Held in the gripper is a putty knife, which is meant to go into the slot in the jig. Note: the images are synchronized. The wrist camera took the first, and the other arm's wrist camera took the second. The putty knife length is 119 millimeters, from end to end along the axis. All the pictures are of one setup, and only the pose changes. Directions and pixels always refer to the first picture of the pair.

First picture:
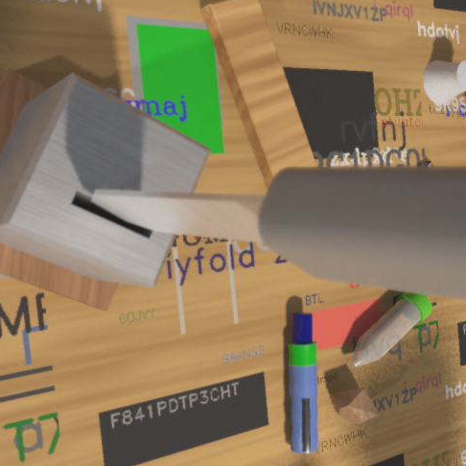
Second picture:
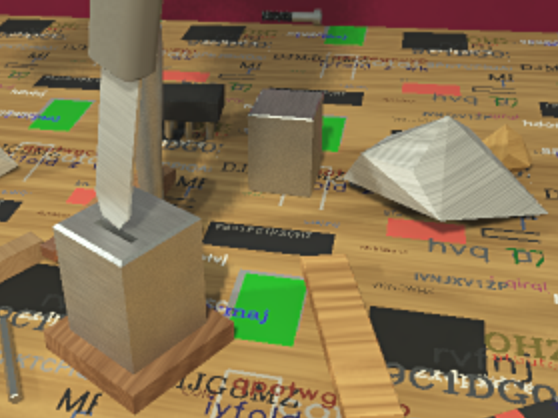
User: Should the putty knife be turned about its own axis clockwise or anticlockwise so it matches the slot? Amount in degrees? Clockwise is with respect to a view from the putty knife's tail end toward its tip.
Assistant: 2.9 degrees anticlockwise
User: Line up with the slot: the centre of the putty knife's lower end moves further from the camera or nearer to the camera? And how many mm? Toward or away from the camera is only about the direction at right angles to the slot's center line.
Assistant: 2 mm further
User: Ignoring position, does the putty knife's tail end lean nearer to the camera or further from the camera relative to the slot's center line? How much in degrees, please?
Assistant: 11.0 degrees further
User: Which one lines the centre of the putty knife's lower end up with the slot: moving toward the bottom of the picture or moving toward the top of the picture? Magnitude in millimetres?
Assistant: 1 mm down
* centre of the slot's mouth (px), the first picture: (114, 215)
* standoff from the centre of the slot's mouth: 3 mm

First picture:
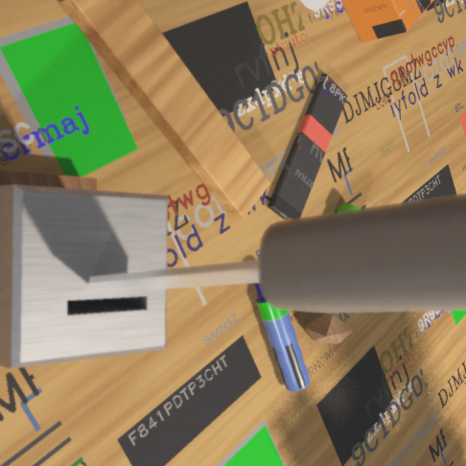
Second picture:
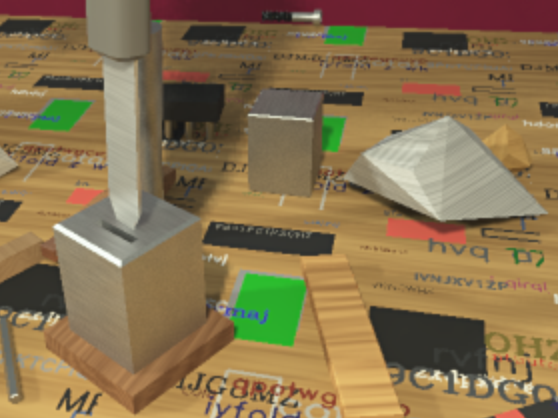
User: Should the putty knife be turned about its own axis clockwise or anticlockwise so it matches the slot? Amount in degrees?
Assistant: 6.5 degrees anticlockwise
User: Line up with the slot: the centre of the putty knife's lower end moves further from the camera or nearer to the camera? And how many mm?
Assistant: 1 mm further
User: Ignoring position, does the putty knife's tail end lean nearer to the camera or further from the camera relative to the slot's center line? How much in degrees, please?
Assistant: 1.0 degrees nearer
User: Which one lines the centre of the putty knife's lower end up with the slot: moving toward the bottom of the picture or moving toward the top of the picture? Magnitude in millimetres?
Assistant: 5 mm down
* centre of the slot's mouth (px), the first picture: (108, 305)
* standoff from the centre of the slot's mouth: 0 mm

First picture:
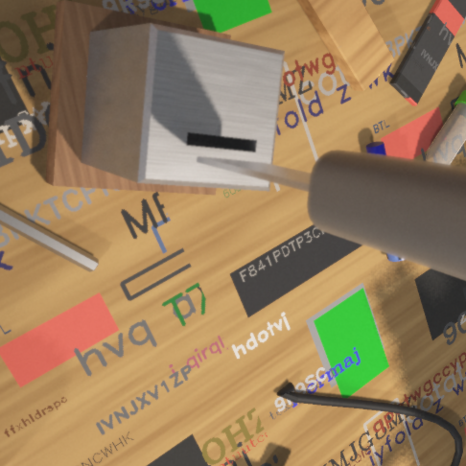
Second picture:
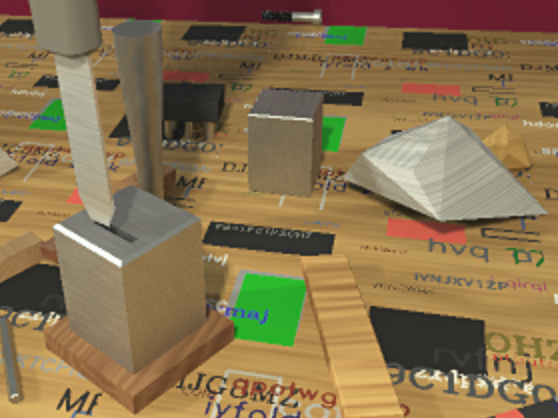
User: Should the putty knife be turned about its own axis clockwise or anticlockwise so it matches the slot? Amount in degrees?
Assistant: 0.0 degrees
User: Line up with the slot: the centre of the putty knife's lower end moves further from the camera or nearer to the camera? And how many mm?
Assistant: 3 mm further
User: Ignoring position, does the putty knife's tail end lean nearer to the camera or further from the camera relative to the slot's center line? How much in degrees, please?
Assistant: 3.1 degrees nearer
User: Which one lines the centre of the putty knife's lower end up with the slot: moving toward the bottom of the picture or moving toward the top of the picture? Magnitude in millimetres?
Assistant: 4 mm up
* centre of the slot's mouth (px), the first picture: (222, 142)
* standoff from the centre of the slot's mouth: 5 mm

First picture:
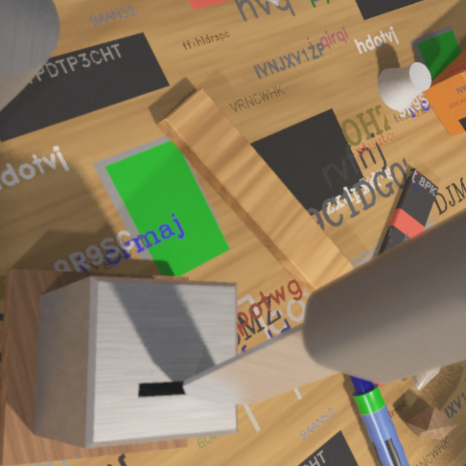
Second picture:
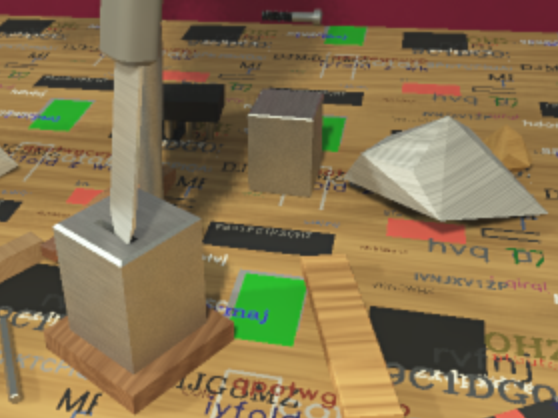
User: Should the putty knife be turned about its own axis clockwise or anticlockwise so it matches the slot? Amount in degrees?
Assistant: 16.4 degrees anticlockwise
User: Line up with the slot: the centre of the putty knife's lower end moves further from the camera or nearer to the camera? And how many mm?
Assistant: 7 mm nearer
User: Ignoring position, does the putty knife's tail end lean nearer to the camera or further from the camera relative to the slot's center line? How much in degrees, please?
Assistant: 1.8 degrees nearer
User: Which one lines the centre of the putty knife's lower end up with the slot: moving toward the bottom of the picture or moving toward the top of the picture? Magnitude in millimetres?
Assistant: 2 mm up
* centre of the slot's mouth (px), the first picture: (179, 388)
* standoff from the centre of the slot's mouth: 1 mm
